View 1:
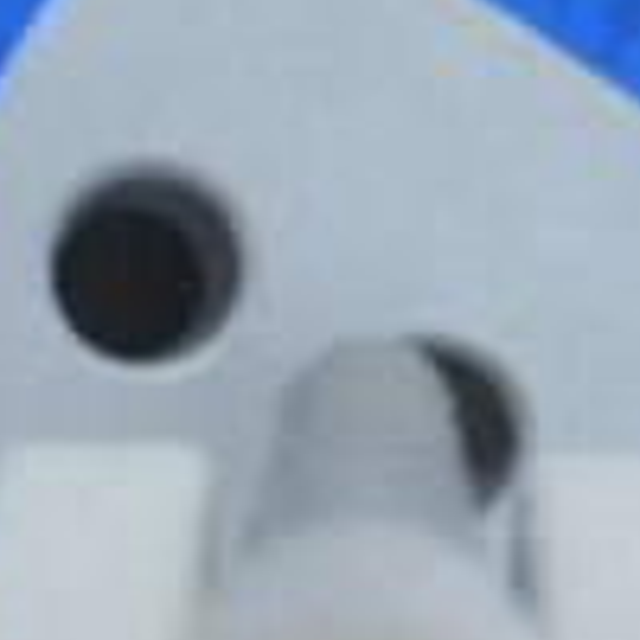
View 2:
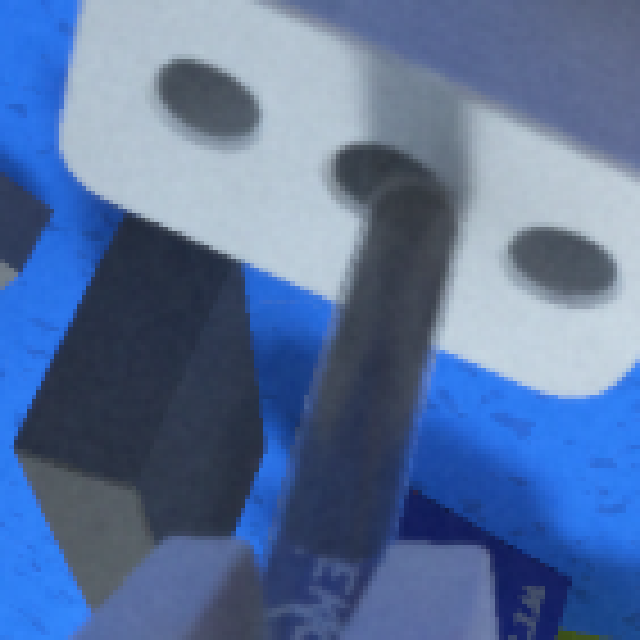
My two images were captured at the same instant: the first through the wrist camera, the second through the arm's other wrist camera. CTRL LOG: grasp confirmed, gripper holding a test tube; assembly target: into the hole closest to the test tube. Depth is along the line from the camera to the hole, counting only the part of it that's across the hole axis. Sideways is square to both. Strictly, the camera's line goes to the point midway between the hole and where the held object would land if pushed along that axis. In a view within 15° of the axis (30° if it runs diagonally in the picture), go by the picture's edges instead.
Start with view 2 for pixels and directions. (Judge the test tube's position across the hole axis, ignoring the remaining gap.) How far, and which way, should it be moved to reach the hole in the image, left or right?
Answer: 3.5 mm left

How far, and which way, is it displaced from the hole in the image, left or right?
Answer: 3.5 mm right

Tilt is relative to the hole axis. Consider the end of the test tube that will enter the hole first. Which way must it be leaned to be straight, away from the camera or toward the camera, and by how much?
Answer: Toward the camera, 11°

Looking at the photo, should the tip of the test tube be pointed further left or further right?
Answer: It should be pointed further right.

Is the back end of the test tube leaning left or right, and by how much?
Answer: Right, 4°
